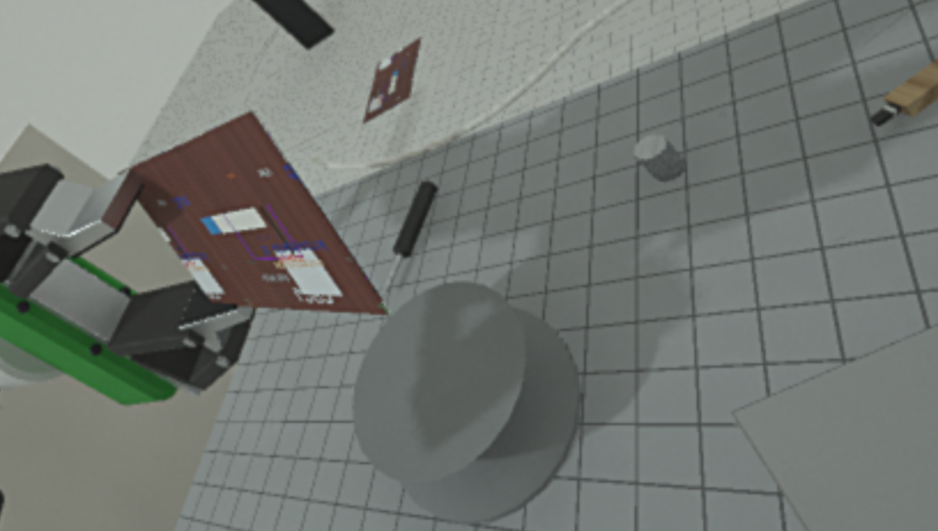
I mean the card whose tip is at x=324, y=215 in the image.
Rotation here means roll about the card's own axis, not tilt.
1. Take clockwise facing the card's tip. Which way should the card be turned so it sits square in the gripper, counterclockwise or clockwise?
counterclockwise
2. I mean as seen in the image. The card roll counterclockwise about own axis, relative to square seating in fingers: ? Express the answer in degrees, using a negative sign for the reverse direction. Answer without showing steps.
-19
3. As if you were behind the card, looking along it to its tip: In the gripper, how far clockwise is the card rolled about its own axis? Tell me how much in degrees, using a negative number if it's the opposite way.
-19
